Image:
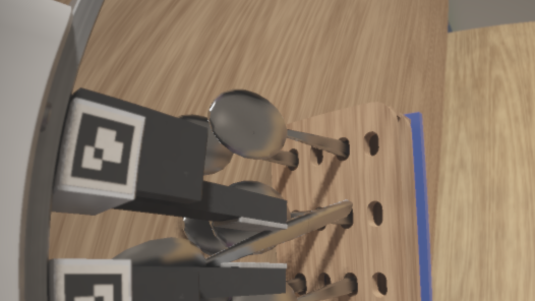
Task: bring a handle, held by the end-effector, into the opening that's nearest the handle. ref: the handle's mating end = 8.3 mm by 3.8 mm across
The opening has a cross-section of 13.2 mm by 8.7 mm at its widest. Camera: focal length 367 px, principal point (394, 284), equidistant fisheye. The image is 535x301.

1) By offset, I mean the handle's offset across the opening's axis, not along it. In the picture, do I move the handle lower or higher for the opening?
Move it lower in the picture.
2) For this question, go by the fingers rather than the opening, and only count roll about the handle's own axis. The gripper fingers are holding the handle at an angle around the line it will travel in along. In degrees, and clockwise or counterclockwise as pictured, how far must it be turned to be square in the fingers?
31 degrees, counterclockwise
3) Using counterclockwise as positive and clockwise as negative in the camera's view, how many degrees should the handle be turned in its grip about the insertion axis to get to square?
+31°
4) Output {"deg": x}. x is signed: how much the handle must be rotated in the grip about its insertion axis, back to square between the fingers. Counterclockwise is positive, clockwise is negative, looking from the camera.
{"deg": 31}
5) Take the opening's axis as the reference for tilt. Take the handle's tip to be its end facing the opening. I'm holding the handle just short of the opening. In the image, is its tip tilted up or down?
Up
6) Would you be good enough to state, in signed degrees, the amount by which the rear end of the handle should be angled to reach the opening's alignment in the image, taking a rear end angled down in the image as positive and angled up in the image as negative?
-12°
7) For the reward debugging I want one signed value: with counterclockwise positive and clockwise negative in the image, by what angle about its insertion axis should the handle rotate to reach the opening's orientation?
31°
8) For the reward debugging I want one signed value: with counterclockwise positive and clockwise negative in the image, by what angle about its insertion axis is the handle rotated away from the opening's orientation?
-31°
